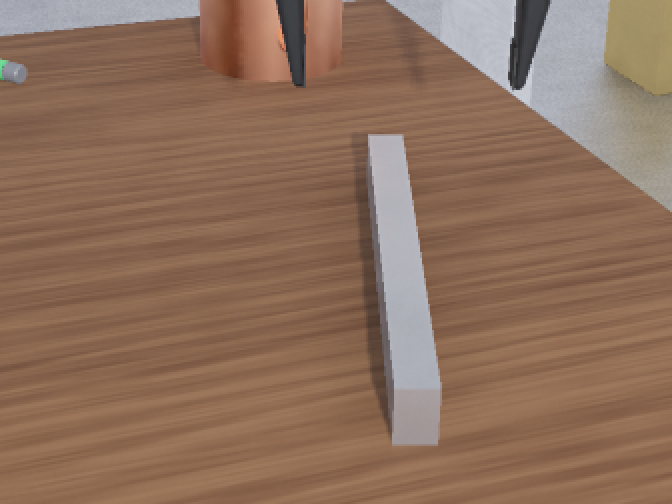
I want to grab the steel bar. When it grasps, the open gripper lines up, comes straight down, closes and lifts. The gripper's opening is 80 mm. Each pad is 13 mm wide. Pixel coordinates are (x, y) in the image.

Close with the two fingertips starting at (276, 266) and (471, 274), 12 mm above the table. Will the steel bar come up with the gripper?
Yes.
